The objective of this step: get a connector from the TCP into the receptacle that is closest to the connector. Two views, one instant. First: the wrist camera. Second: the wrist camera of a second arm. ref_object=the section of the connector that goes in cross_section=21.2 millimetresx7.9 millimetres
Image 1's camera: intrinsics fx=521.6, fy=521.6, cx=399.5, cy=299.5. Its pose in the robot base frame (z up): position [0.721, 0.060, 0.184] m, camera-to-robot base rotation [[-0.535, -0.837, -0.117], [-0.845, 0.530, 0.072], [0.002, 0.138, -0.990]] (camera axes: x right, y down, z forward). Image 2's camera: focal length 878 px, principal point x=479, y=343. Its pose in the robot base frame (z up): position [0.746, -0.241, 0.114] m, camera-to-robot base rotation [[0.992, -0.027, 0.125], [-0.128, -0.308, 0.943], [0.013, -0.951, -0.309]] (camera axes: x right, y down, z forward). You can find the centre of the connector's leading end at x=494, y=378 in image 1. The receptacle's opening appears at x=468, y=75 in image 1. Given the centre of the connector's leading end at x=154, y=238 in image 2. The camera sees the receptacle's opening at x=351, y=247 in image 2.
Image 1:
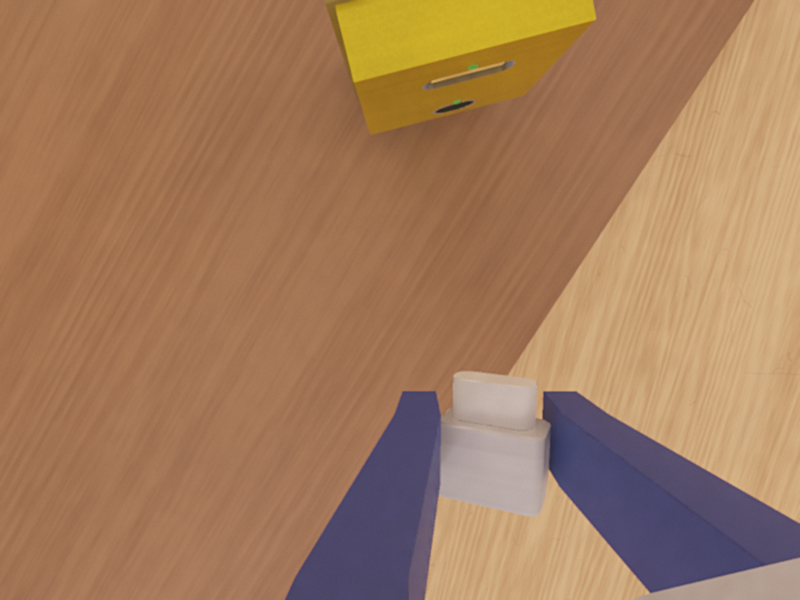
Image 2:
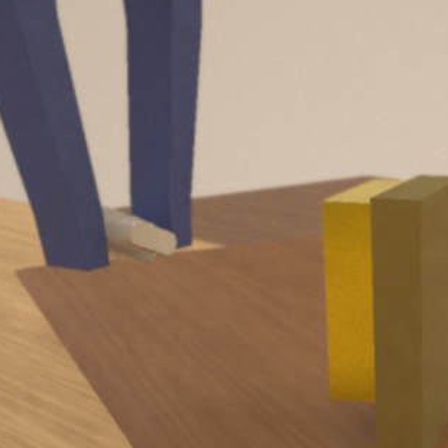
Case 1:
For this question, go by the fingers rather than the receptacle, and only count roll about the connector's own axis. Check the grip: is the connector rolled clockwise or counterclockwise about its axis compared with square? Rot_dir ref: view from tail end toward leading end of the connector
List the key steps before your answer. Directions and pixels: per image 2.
Across its leading end, its midline runs from x=151, y=250 to x=156, y=227
Square in the fingers, that would run from x=155, y=250 to x=152, y=226
So it's rolled about 24° counterclockwise
Answer: Counterclockwise
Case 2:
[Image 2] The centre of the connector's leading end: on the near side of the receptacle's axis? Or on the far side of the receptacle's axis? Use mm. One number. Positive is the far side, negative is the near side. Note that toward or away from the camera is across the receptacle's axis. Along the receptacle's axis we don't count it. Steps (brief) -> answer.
Image 2: leading end at x=154, y=238, receptacle at x=351, y=247
Image 1: leading end at x=494, y=378, receptacle at x=468, y=75
Let g be the gap along the axis, d the offset away from image 2's camera, and s the offset downward in image 2
s ≈ 0.5 mm
In image 2 it looks 64.9 mm out along the axis: 0.95 g - 0.33 d = 64.9
In image 1 it looks -9.7 mm across the axis (right is positive): -1.0 d + 0.03 s = -9.7
Solving: g = 71.7 mm, d = 9.7 mm
Answer: 9.7
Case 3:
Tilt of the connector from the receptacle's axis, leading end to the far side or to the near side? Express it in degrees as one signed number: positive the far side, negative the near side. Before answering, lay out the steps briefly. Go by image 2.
Leading end at x=154, y=238
20 mm back along its center line: x=109, y=233
If it were straight, that would be at x=99, y=235
The difference has a component of 8.4 px to the far side
At about 1.78 px/mm, that's 8.4 / 1.78 = 4.7 mm
Its tail end leans asin(4.7 / 20) = 14° that way, so its leading end points to the near side
Answer: -14
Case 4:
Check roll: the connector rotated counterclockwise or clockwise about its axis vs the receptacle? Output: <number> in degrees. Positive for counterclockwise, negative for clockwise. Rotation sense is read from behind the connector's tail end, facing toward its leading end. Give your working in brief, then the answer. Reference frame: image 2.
Across its leading end, its midline runs from x=151, y=250 to x=156, y=227
Matched to the receptacle, that would run from x=155, y=250 to x=152, y=226
So it's rolled about 24° counterclockwise
Answer: 24
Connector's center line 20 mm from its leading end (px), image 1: x=492, y=453
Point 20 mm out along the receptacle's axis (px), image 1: x=487, y=162
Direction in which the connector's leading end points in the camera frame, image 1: [0.00, -0.99, -0.15]
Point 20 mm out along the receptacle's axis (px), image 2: x=289, y=244
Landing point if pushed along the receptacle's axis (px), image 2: x=360, y=249
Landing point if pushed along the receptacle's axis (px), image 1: x=427, y=89
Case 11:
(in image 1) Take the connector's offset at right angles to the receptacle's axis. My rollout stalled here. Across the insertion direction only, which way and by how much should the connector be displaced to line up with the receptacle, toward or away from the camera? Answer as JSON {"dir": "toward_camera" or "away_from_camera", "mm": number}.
{"dir": "toward_camera", "mm": 1.1}
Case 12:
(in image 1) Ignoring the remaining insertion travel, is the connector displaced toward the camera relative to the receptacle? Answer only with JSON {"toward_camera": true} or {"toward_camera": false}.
{"toward_camera": false}
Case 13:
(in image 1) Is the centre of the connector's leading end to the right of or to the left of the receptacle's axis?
Left
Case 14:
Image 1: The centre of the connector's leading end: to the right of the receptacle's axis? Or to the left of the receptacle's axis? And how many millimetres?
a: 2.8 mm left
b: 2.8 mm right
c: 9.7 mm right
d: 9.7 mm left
d
